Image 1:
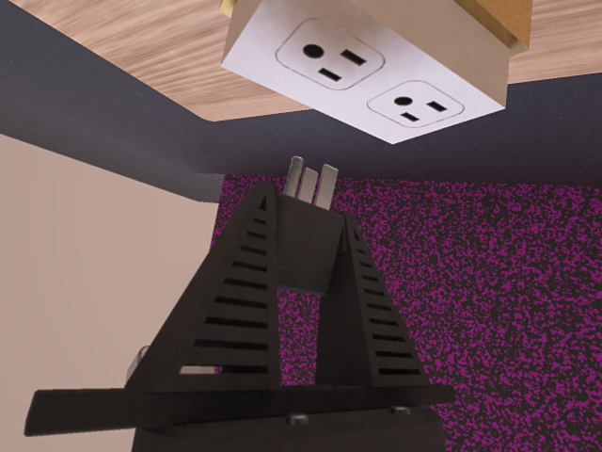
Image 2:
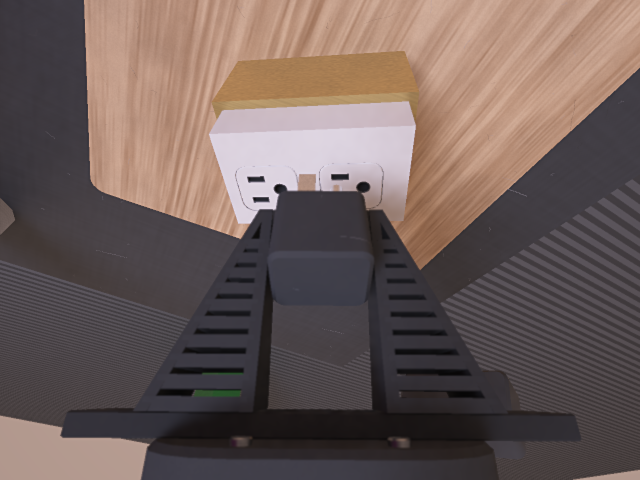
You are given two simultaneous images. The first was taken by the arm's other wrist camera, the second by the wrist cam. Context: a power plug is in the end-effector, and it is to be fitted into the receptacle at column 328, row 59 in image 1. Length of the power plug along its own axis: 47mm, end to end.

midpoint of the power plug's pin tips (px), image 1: (310, 163)
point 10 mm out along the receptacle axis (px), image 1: (323, 88)
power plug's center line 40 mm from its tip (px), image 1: (285, 266)
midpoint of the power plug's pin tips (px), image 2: (321, 189)
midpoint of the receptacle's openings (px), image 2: (351, 187)
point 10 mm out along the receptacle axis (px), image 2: (351, 200)
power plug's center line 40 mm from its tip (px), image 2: (320, 264)
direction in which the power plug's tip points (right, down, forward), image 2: [0.01, -0.66, 0.75]
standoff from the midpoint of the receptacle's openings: 27.7 mm
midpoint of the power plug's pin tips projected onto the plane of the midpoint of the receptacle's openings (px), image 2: (324, 150)
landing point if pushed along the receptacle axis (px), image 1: (321, 97)
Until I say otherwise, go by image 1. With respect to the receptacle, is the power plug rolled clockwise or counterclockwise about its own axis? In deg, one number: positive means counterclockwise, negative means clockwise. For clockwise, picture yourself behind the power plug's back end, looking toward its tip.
-4
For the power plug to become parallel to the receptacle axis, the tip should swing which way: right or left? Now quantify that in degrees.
left, 4°
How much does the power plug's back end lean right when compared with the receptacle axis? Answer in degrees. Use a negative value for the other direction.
-4
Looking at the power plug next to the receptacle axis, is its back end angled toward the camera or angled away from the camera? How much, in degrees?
away, 1°
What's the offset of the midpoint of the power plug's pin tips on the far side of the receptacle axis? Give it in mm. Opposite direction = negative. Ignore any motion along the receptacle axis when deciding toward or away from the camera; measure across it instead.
23.9
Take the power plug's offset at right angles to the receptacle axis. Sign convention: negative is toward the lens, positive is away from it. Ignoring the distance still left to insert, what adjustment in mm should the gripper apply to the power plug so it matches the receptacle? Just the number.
-23.9
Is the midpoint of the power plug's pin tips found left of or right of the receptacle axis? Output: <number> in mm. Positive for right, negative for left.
-0.1
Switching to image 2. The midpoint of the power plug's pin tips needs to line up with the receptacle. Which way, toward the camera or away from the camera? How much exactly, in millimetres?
away, 20.1 mm
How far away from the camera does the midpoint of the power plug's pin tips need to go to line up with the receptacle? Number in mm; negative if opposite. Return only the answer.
20.1
